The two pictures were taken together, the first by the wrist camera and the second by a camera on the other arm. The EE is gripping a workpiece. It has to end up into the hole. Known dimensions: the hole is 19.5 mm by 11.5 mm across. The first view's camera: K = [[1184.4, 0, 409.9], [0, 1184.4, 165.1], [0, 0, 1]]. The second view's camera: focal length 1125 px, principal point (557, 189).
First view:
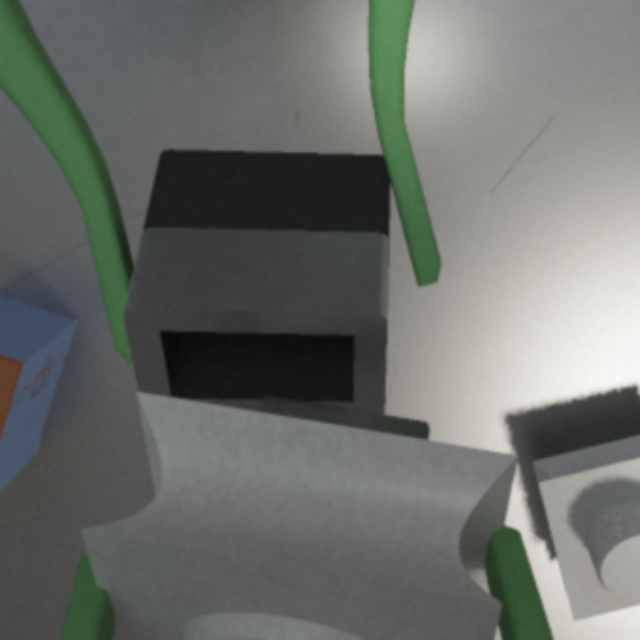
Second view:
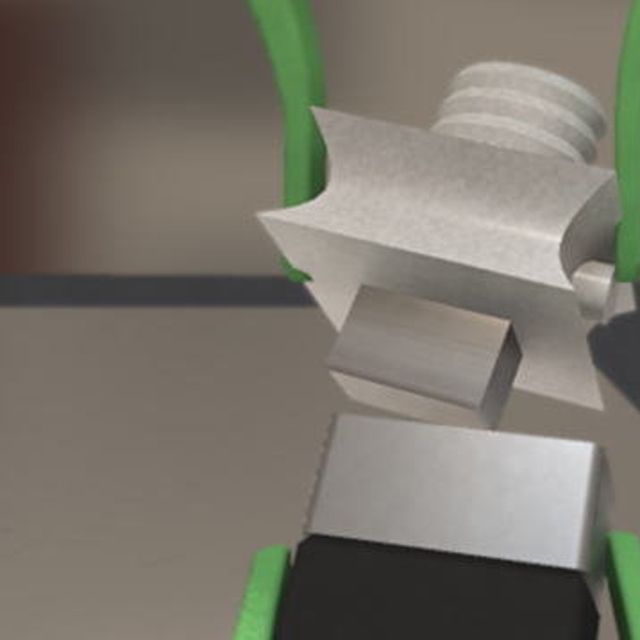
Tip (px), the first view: (346, 432)
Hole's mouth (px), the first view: (260, 367)
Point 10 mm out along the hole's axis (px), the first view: (250, 450)
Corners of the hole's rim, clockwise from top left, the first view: (159, 330), (354, 334), (354, 402), (171, 398)
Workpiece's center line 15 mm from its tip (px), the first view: (313, 567)
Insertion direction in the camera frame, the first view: [0.00, -0.69, 0.73]
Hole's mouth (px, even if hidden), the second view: (479, 457)
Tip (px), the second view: (409, 404)
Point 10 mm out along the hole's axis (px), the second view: (497, 362)
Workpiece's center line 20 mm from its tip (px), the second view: (474, 241)
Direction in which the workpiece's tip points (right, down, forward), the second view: [-0.31, 0.84, -0.46]
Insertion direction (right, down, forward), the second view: [-0.15, 0.86, -0.49]
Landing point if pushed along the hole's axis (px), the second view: (398, 456)
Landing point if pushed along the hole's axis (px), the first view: (348, 388)
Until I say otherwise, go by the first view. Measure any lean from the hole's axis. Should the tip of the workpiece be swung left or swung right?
It should be swung left.
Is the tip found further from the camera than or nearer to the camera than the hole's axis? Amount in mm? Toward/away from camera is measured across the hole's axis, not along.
2.5 mm further
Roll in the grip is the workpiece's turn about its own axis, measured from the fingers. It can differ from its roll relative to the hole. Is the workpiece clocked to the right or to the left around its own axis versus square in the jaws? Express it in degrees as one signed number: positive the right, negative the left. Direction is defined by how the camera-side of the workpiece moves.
0
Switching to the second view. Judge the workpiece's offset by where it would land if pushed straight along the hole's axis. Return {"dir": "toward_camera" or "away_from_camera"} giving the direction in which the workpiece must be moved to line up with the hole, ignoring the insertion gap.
{"dir": "toward_camera"}
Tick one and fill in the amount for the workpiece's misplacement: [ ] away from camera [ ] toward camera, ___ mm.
Away from camera, 5.4 mm
